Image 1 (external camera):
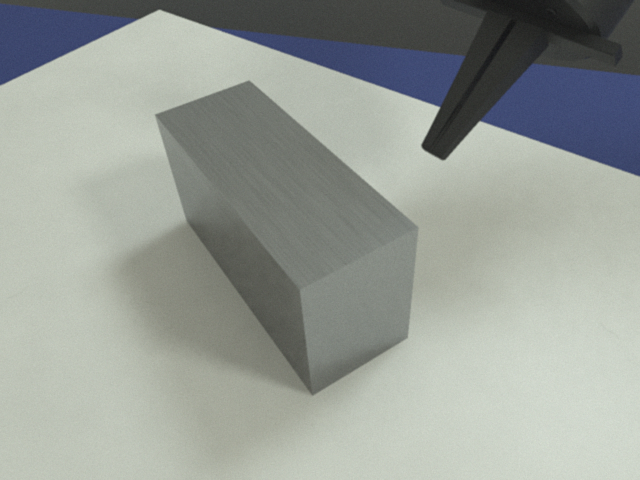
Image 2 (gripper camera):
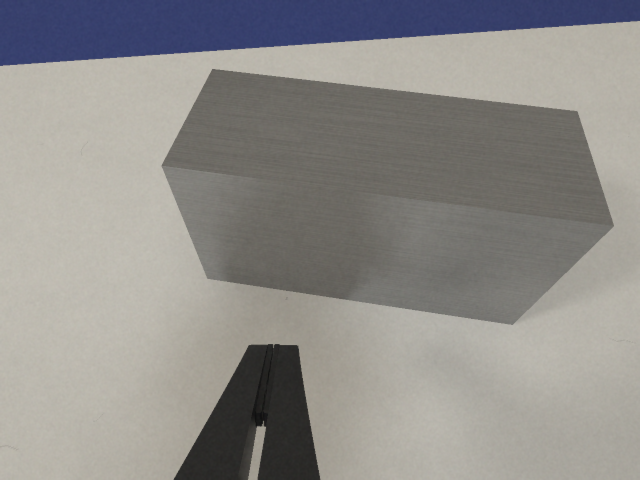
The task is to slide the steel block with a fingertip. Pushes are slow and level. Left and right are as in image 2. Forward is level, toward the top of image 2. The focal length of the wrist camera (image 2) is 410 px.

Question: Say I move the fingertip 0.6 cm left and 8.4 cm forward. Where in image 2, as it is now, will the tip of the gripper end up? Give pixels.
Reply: (271, 142)

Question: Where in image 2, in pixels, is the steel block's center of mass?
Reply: (371, 204)

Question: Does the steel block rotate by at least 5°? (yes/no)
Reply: yes
